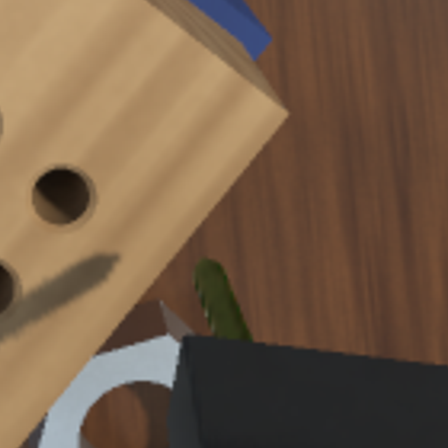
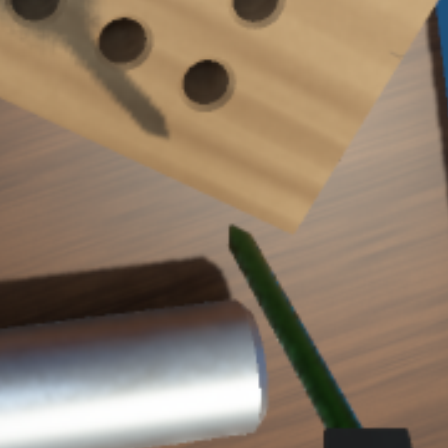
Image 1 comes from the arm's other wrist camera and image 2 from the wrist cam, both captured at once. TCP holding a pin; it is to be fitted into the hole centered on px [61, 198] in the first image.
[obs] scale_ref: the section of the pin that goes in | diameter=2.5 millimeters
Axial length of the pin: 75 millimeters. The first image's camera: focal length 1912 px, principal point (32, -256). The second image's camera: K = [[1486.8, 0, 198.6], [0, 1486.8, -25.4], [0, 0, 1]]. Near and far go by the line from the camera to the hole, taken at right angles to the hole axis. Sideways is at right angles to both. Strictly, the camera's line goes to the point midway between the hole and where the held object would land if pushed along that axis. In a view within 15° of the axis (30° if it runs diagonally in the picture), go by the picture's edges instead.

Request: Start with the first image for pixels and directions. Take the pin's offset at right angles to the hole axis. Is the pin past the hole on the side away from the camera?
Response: Yes
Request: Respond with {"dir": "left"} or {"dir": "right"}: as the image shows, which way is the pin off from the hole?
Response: {"dir": "right"}
